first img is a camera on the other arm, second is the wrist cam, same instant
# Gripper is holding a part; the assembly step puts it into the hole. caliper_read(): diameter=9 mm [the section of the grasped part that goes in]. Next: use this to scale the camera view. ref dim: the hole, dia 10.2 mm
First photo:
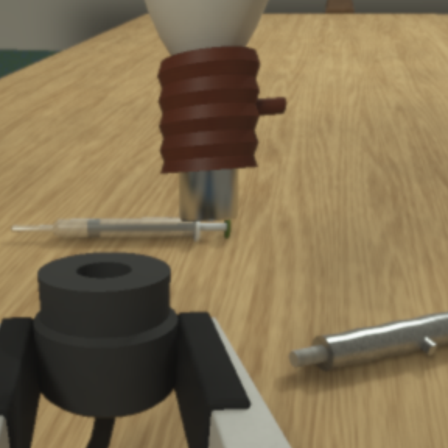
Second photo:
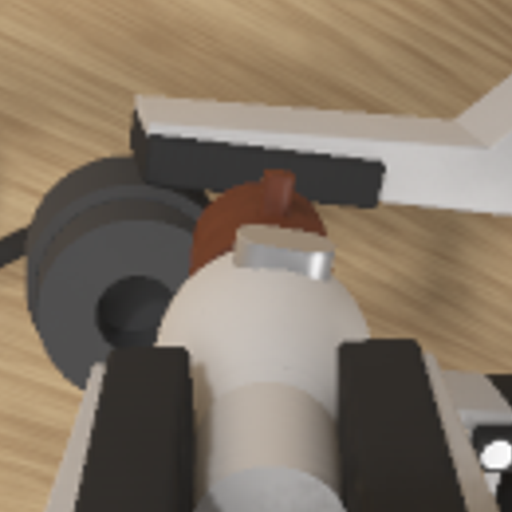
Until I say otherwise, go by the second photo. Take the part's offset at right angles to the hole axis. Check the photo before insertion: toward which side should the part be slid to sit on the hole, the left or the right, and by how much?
The left, 16.6 mm
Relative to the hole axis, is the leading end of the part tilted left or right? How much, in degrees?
Right, 8°
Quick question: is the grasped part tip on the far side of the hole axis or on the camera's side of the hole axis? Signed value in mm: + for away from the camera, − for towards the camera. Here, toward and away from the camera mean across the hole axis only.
-10.6
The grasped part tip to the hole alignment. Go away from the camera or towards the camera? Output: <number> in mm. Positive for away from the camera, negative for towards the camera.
10.6
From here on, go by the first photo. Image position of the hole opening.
(103, 269)
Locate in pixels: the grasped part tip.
(208, 219)
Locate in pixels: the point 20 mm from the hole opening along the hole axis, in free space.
(100, 154)
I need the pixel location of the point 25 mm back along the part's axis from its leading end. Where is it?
(207, 38)
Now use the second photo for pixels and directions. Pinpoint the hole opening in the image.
(137, 315)
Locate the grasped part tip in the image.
(259, 225)
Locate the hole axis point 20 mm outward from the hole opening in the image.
(149, 384)
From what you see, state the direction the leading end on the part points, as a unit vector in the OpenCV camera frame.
[0.00, -0.46, 0.89]
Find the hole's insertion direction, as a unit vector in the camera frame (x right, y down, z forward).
[-0.13, -0.45, 0.89]
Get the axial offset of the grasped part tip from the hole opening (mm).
10.8 mm
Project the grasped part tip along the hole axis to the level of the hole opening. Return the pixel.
(246, 196)
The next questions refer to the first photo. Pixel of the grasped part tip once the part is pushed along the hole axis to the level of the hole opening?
(204, 285)
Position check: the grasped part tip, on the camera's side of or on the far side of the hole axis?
Camera's side
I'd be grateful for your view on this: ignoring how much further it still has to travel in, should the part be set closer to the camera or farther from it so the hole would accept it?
farther
